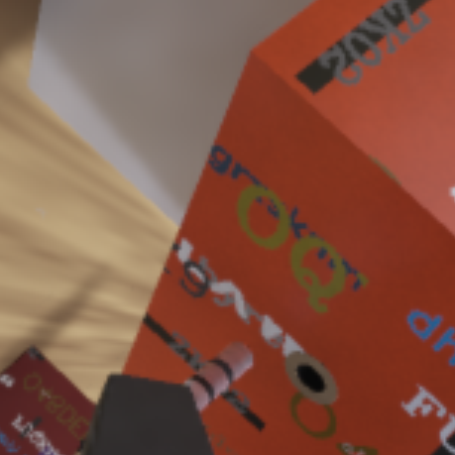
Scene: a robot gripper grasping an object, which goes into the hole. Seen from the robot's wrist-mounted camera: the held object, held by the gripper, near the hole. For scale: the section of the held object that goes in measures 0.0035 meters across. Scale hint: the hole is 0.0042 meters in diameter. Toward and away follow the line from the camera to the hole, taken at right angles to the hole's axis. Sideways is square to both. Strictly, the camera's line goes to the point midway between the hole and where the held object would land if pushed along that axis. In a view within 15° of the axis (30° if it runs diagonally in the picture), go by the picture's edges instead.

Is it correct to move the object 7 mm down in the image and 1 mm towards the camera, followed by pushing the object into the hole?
No. Tilt the object's back end 7° away from the camera, pivoting on its leading end. Then make that move, and slide it straight in.
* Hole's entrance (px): (311, 378)
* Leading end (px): (243, 352)
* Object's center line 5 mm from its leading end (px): (217, 375)
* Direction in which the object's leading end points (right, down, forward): [0.62, -0.58, 0.53]
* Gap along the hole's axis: 4 mm
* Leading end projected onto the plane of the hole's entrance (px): (263, 333)
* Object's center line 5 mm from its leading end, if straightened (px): (215, 378)
